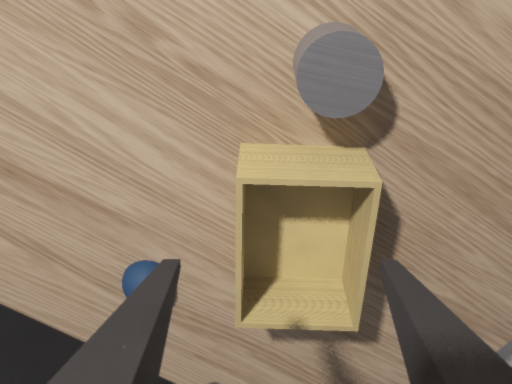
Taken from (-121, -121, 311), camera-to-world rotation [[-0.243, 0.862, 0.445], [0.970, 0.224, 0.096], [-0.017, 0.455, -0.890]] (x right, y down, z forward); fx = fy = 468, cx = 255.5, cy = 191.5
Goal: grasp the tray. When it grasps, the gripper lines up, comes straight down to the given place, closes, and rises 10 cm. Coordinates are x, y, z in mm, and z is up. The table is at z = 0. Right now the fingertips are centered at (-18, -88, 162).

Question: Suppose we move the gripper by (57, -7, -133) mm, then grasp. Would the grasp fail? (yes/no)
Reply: no

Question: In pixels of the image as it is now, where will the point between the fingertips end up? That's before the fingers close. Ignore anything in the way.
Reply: (242, 212)

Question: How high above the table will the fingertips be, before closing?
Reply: 29 mm

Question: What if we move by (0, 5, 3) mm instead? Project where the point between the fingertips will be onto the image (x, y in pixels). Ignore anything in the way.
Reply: (292, 269)

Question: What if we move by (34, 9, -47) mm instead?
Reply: (276, 264)

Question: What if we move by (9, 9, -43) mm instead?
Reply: (289, 228)

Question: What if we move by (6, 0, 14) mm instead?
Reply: (276, 299)

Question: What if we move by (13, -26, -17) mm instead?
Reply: (210, 250)

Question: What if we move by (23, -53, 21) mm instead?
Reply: (121, 316)

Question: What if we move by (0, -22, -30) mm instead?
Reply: (228, 212)
